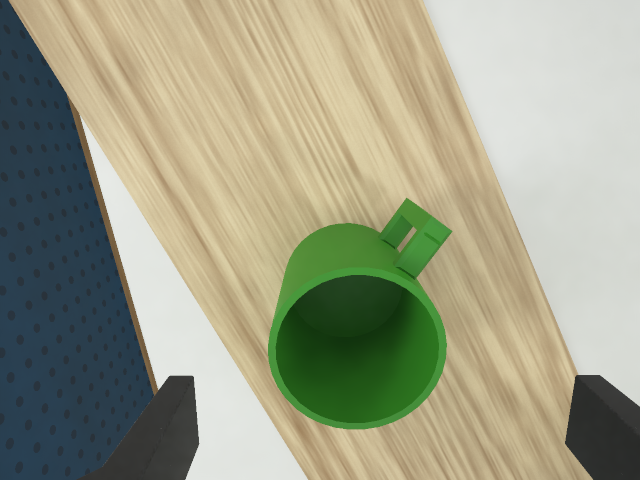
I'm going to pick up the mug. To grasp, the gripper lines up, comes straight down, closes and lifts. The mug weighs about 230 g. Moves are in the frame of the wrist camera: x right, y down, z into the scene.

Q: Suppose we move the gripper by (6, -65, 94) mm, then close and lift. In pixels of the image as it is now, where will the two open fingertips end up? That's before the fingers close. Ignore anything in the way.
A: (266, 196) and (468, 196)

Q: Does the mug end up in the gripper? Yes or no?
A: No
